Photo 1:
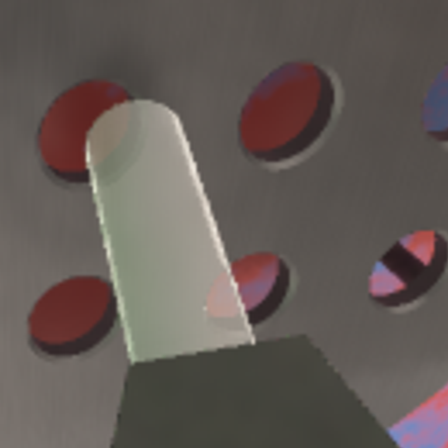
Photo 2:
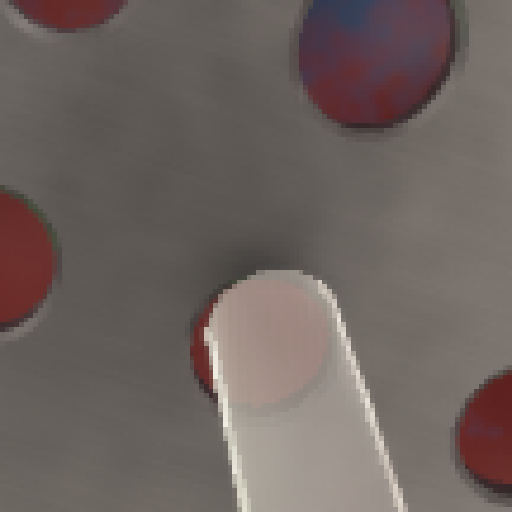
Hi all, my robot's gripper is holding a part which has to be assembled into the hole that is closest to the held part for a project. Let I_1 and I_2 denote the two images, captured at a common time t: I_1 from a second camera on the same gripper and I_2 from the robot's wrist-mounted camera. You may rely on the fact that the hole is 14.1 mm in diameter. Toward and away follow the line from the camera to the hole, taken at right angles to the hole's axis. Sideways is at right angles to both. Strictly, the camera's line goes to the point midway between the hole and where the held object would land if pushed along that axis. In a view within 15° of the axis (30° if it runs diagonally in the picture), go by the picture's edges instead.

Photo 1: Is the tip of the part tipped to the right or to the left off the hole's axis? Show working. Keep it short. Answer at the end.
Tip at x=132, y=140
30 mm back along its center line: x=175, y=294
If it were straight, that would be at x=240, y=255
The difference has a component of 74.1 px to the left
At about 9.64 px/mm, that's 74.1 / 9.64 = 7.7 mm
Its rear end leans asin(7.7 / 30) = 15° that way, so its tip points to the right
=> Right
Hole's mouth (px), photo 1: x=92, y=136
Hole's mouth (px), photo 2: x=261, y=352
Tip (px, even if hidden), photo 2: x=271, y=324
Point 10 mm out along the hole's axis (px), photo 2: x=269, y=385
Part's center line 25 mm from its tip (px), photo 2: x=313, y=483
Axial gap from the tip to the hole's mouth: 4.0 mm
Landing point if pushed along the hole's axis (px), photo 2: x=268, y=312
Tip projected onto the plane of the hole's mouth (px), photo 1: x=121, y=127
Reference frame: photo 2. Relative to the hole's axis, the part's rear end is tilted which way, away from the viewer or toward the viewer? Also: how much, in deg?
Away, 15 deg
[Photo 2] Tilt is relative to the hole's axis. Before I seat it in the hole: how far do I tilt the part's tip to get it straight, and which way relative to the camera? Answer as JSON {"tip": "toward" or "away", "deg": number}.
{"tip": "away", "deg": 15}
